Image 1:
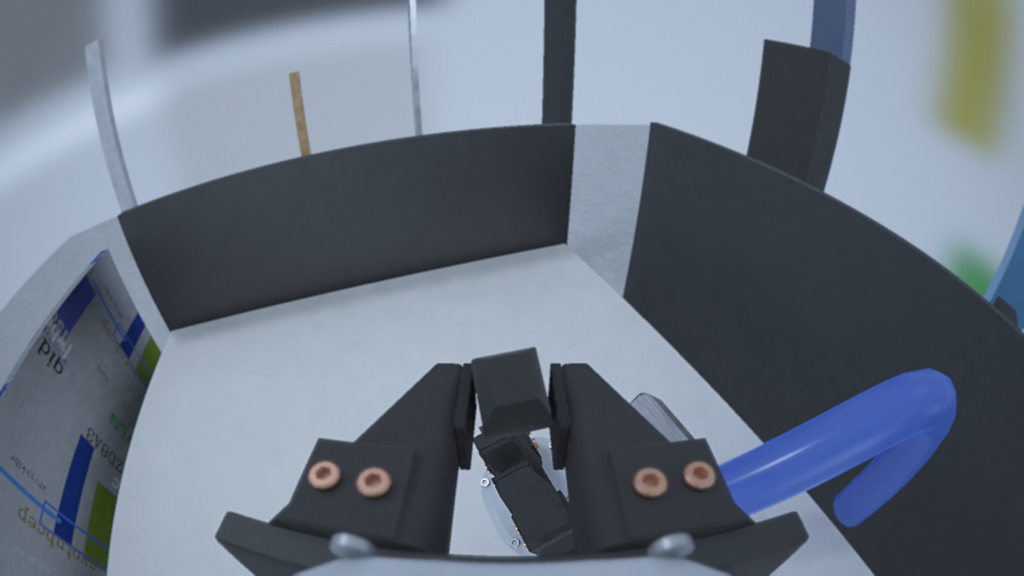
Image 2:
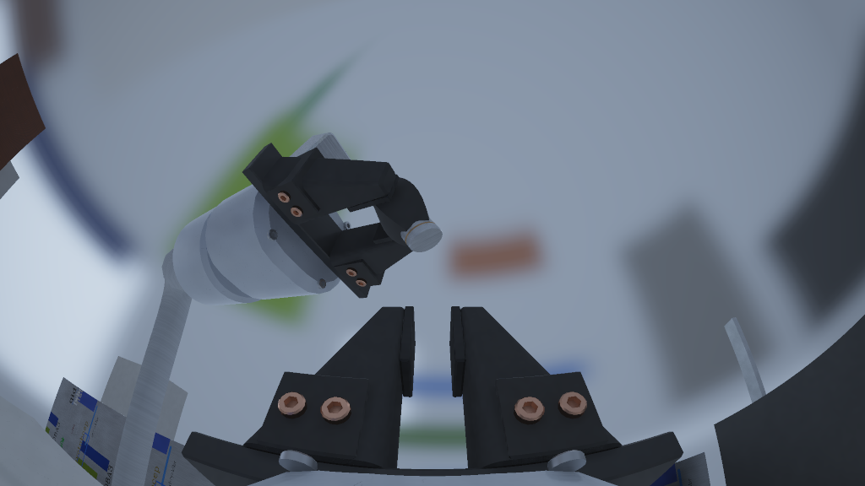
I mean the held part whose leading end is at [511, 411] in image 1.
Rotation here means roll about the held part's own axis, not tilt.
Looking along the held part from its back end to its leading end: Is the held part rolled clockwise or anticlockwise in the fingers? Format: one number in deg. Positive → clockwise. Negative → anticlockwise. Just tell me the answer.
-12

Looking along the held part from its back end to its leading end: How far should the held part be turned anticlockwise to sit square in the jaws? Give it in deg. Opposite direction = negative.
-12
